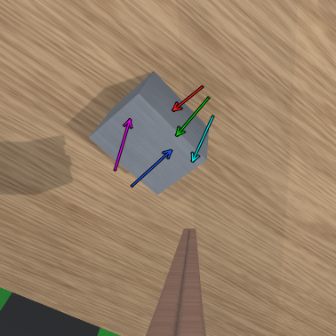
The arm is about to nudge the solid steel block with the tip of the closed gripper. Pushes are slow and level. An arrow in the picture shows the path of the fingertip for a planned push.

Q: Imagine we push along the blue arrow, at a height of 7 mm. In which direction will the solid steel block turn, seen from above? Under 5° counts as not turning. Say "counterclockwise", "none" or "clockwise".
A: counterclockwise
